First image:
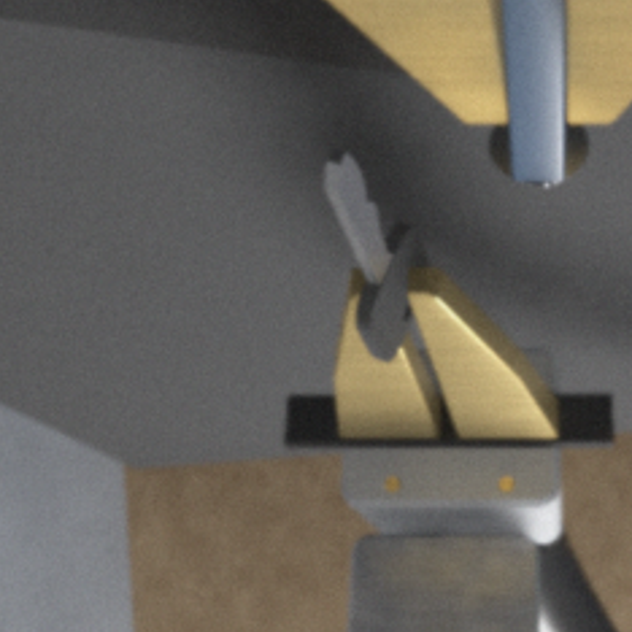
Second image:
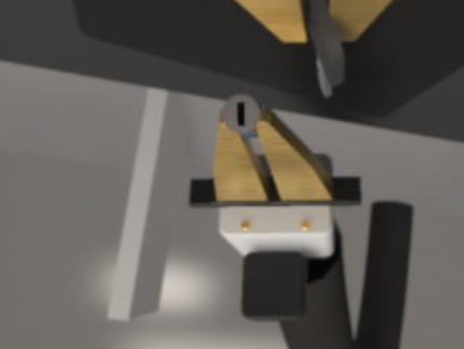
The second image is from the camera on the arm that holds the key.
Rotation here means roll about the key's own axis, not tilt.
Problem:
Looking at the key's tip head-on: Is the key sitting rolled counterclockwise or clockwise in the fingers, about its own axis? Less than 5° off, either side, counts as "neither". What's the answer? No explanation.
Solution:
Clockwise
